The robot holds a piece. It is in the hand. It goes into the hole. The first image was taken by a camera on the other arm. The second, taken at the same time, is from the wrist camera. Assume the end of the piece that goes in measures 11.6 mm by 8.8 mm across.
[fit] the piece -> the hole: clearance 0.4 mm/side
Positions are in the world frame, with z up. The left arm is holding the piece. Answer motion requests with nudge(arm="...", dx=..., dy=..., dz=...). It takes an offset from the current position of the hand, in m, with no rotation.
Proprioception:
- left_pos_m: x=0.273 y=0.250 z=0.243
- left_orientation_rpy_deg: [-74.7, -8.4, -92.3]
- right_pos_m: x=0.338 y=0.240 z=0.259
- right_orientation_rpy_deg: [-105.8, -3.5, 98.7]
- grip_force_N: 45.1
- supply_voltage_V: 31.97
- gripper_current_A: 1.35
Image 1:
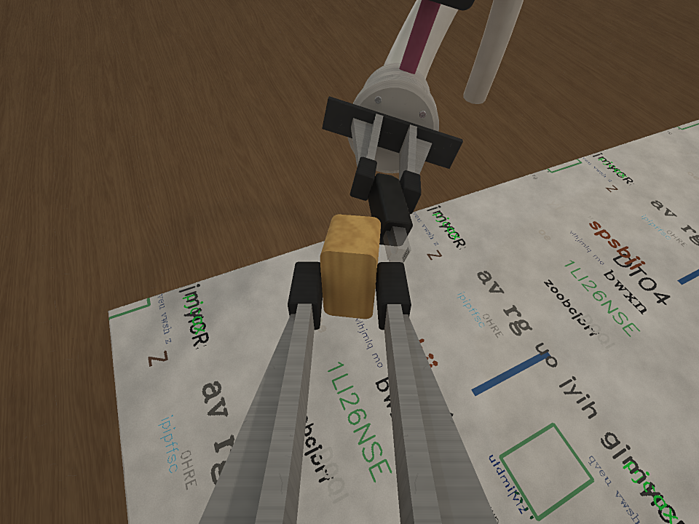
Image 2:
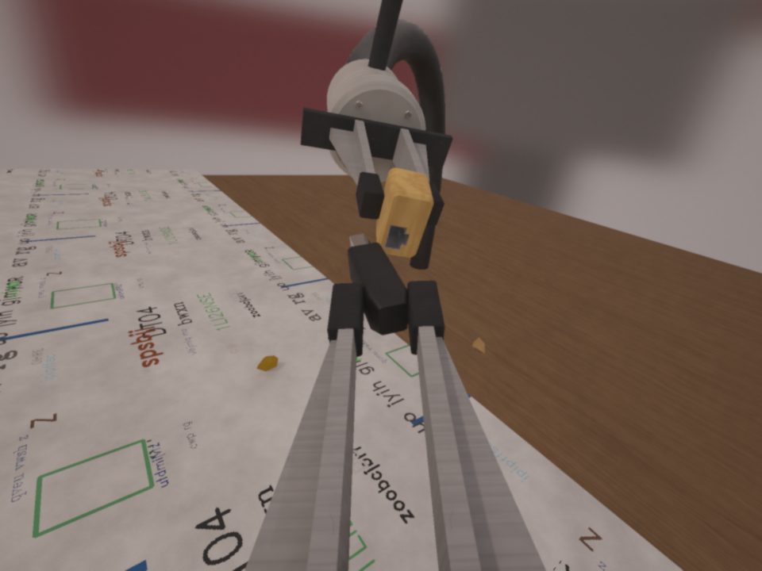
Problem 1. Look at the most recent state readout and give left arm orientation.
[-74.7, -8.4, -92.3]
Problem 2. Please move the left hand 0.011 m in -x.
nudge(arm="left", dx=-0.011, dy=0.000, dz=0.000)
